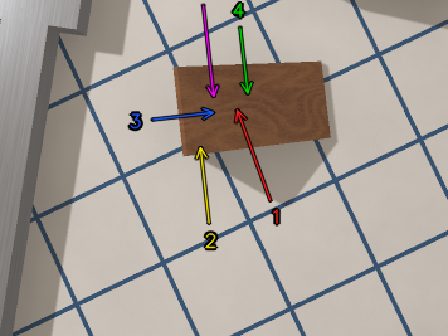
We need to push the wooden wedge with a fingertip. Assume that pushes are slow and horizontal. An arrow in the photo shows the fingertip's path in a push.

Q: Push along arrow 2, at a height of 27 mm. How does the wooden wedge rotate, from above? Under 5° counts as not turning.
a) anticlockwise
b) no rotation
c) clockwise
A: c
